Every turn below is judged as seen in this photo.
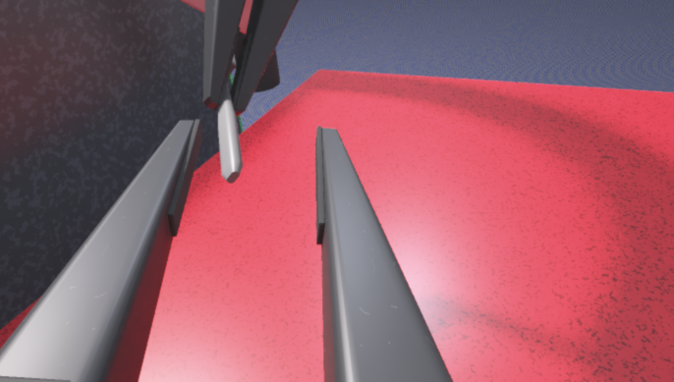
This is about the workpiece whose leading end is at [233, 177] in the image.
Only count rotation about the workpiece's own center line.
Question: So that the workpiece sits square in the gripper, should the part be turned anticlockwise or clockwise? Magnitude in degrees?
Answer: 9.6° anticlockwise
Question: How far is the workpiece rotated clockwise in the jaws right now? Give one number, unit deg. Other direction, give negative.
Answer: 9.6
